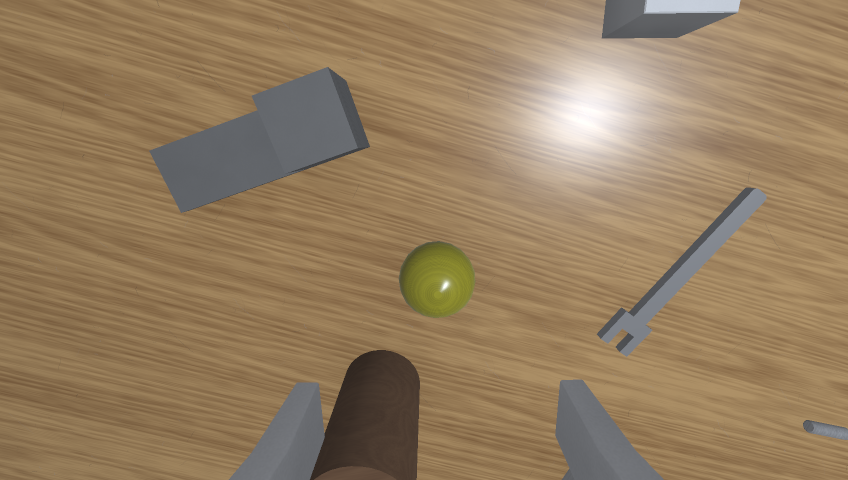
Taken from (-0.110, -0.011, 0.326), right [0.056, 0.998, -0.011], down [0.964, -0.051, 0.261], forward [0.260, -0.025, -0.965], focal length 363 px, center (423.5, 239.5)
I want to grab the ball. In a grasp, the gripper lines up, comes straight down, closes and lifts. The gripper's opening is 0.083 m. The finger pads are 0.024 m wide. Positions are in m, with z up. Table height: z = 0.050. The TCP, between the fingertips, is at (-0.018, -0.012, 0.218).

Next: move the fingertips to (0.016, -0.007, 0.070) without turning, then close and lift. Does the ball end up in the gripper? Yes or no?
No

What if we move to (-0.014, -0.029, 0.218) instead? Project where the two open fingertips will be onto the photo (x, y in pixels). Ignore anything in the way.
(273, 423) and (506, 421)

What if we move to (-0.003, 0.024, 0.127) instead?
(426, 321) and (564, 319)

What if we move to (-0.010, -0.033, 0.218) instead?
(266, 432) and (496, 430)

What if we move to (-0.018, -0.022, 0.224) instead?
(286, 424) and (531, 422)
